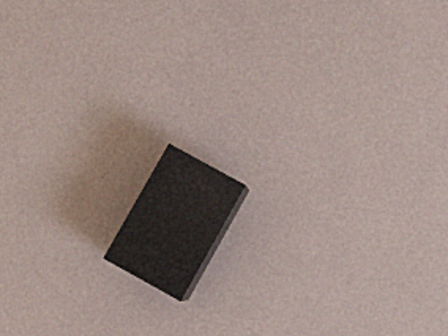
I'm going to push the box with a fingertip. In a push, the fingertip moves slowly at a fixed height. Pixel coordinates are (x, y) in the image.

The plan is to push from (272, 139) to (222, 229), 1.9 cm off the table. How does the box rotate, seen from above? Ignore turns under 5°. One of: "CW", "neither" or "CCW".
CW
